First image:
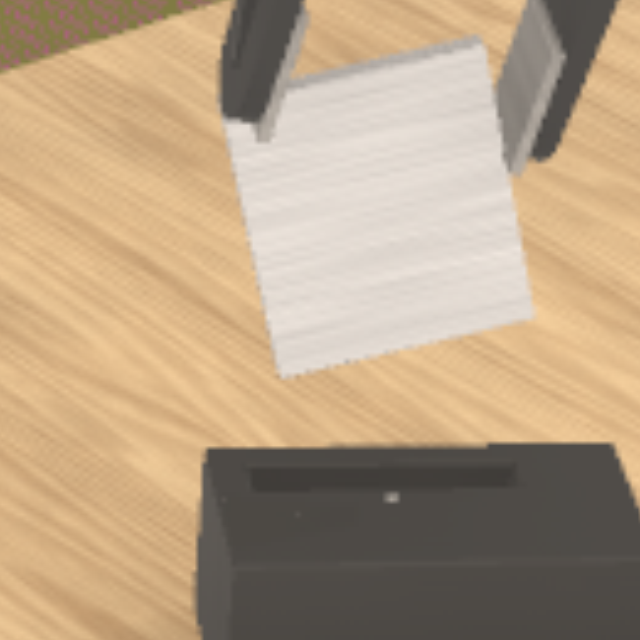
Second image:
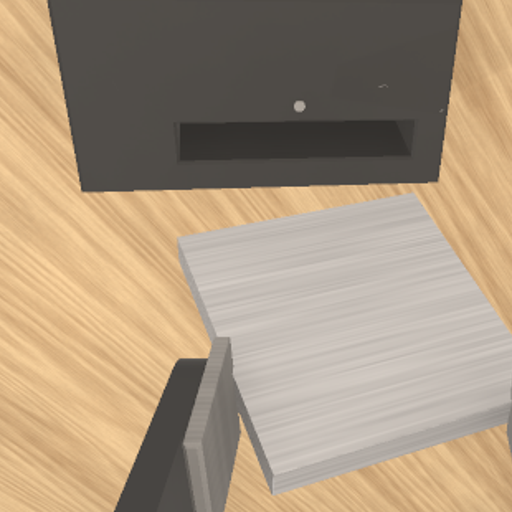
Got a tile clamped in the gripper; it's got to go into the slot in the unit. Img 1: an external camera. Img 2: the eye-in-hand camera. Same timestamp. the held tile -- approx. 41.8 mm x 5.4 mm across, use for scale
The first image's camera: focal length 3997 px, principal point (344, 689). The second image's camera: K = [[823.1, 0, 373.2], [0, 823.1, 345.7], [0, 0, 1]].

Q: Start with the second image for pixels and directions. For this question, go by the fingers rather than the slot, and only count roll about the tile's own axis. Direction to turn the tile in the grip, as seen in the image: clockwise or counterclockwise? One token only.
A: counterclockwise
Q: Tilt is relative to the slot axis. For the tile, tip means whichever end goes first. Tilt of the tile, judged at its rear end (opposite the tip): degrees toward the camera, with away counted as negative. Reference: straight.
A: -12°
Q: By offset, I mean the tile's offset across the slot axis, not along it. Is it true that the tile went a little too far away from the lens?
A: Yes
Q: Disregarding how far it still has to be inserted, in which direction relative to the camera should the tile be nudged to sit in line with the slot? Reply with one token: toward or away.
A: toward
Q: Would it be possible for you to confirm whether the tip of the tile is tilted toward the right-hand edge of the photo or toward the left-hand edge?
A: It is tilted toward the left-hand edge.
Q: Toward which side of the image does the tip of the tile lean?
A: Left
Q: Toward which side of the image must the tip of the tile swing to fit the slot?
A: Right
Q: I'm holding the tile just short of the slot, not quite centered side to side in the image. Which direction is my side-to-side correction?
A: Rightward.
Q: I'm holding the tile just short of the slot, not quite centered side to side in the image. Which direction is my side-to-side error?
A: Leftward.
